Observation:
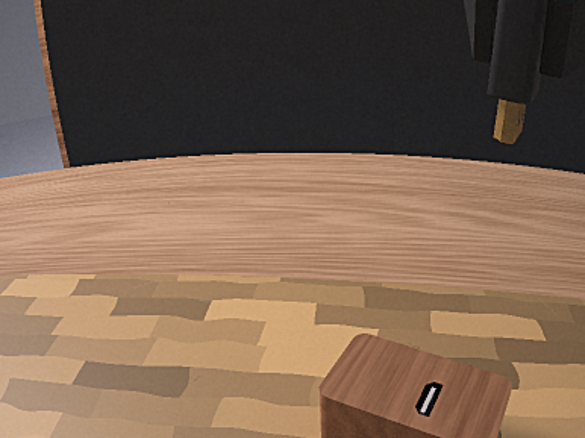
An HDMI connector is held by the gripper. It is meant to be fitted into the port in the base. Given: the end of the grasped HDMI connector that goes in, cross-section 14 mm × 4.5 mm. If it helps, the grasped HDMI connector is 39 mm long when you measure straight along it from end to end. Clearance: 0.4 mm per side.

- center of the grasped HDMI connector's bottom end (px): [507, 135]
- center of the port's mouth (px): [428, 397]
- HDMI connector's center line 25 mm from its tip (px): [523, 23]
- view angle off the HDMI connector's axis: 77 deg
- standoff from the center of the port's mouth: 81.2 mm
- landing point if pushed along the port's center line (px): [453, 398]
